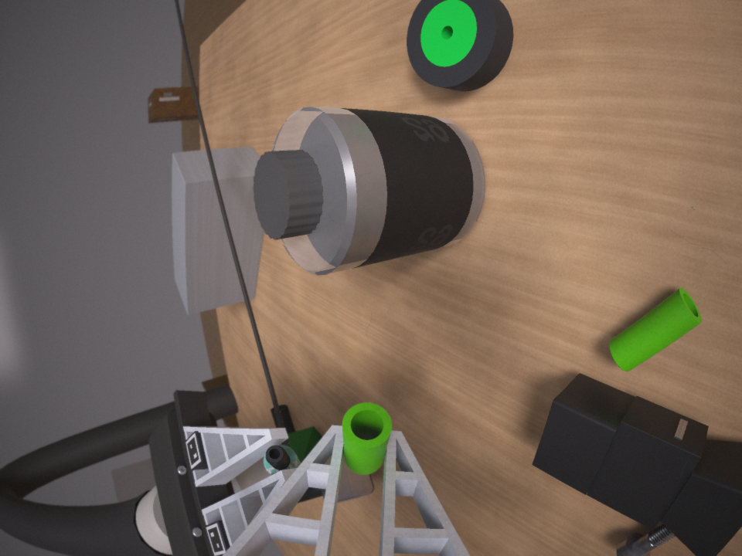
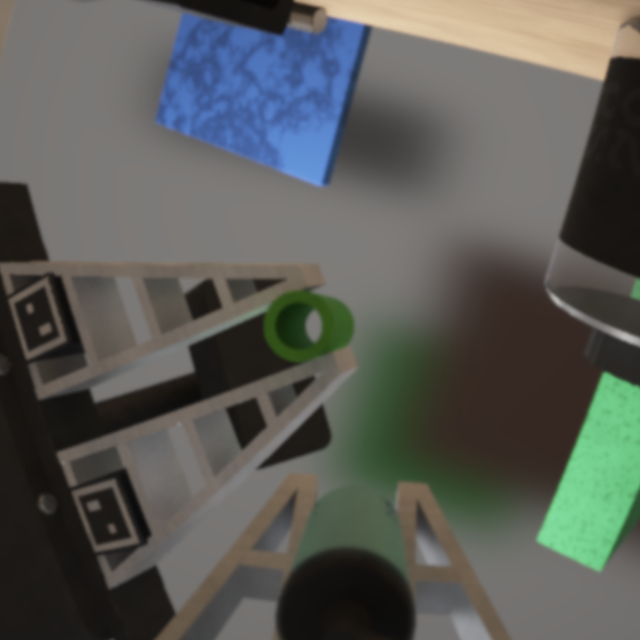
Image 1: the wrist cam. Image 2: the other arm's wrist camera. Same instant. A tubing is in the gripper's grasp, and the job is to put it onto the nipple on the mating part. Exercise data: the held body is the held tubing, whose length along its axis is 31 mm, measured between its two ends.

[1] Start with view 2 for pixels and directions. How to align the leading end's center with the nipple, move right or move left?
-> Right
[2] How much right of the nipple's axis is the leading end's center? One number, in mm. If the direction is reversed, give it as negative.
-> -10.5
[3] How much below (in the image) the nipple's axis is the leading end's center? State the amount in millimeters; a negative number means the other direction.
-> -30.0
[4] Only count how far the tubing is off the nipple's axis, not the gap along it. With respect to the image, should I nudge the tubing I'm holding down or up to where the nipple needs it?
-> down
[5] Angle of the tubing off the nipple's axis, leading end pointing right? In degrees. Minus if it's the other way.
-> -6
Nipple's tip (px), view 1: [274, 453]
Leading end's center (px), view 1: [364, 456]
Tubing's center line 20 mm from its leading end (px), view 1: [365, 437]
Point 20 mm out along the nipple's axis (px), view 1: [264, 441]
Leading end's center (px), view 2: [298, 325]
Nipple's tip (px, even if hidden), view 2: [355, 507]
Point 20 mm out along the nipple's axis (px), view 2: [358, 482]
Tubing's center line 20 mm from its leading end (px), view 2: [316, 326]
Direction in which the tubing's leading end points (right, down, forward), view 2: [-0.12, -0.18, -0.98]
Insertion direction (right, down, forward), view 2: [-0.02, -0.18, -0.98]
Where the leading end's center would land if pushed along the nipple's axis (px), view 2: [291, 326]
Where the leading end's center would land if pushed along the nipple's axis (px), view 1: [362, 462]
